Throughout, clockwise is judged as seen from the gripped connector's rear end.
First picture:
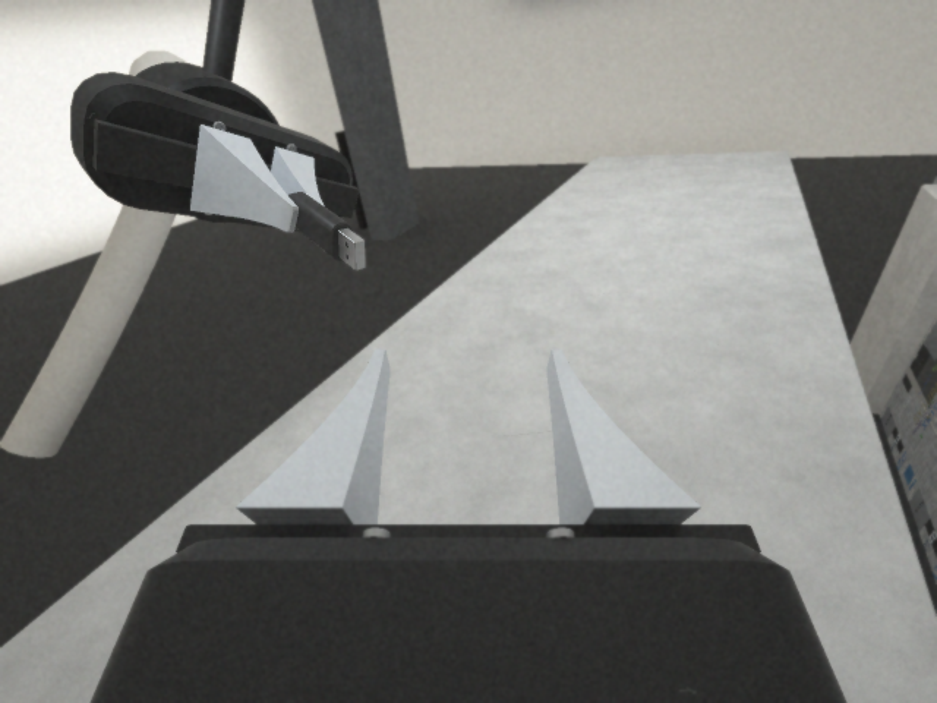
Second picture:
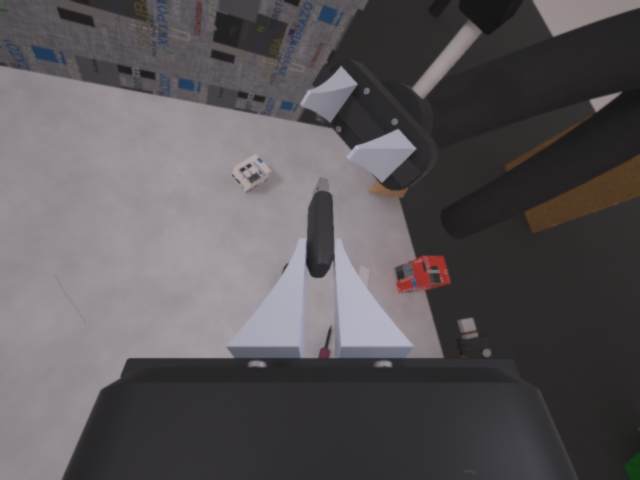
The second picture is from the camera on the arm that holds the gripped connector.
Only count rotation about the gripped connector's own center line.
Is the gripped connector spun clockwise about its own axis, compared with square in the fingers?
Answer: Yes
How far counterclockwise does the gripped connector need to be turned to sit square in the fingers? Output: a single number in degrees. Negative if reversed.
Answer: 20
